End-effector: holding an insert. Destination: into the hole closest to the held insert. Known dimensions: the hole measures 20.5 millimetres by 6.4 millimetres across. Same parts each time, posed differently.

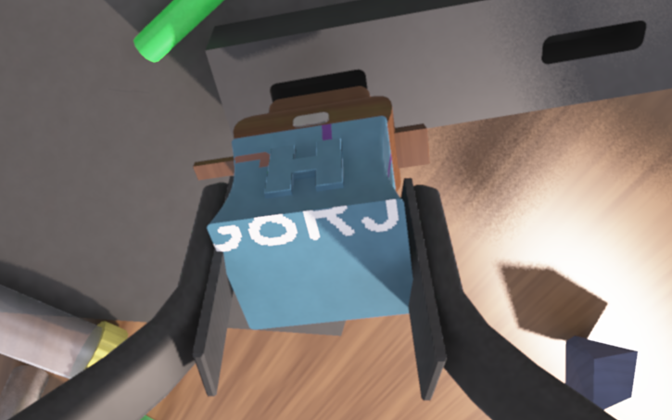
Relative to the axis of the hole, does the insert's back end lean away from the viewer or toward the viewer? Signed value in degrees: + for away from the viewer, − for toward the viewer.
0
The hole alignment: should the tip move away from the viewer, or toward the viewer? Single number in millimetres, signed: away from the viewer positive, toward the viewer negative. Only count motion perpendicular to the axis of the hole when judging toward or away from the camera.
0
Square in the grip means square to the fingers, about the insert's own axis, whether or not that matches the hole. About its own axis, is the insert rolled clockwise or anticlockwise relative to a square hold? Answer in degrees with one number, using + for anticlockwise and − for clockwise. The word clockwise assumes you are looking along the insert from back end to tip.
11
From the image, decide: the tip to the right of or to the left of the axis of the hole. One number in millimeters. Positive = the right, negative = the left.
0
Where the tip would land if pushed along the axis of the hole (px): (318,89)

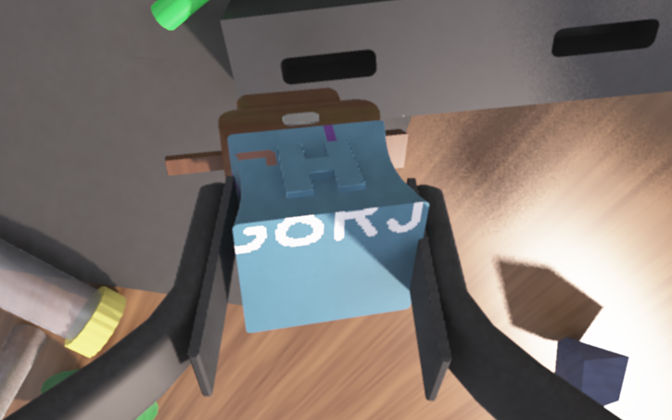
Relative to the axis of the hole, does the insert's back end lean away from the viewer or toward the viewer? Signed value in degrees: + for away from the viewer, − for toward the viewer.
1
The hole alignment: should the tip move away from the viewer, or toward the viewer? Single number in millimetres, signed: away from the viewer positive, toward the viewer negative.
-3
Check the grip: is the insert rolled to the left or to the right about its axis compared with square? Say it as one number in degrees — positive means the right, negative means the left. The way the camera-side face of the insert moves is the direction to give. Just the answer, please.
0
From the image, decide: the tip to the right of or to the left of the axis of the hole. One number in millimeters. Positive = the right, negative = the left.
-8
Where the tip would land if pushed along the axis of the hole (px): (290,77)

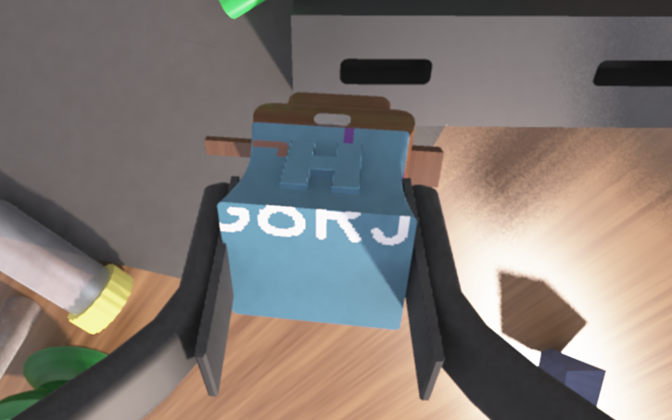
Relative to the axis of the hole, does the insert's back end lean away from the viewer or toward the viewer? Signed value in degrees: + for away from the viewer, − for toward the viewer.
-1
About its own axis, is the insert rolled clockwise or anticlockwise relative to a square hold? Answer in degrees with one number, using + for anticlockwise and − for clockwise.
0
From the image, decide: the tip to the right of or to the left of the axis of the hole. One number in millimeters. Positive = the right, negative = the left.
-11
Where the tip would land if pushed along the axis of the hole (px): (337,73)

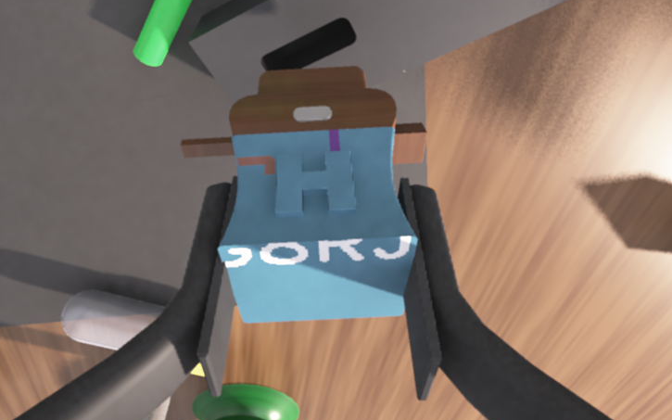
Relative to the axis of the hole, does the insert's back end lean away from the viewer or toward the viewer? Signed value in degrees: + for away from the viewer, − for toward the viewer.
9
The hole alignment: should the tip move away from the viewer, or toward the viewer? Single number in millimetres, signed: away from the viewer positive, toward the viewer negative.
-2
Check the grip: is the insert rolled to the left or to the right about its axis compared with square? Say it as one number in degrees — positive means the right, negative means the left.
-3
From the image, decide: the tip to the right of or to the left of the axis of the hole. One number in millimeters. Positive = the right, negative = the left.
1
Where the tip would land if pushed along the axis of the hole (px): (312,56)
